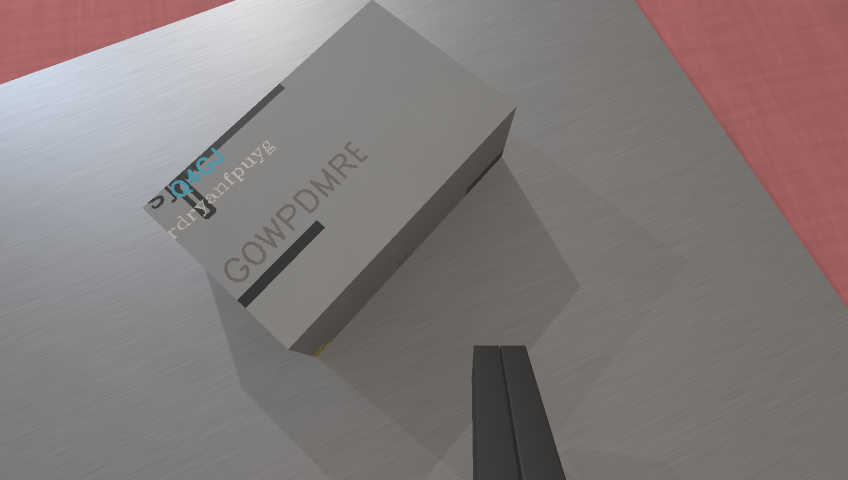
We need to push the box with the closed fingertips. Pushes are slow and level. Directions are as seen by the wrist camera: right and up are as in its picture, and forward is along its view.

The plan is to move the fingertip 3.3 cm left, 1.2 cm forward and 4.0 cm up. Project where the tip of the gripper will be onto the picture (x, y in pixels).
(367, 203)

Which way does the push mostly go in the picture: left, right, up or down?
up

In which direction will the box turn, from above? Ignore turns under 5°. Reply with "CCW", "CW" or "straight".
straight

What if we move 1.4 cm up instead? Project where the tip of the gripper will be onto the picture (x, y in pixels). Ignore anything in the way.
(498, 304)

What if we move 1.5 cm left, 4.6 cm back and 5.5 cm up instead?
(446, 74)

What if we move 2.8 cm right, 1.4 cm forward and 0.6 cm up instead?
(595, 330)

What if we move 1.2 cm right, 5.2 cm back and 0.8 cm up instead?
(641, 397)

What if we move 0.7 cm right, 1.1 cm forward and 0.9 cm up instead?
(517, 320)

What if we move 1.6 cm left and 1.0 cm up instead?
(431, 320)

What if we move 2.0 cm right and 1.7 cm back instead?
(605, 382)
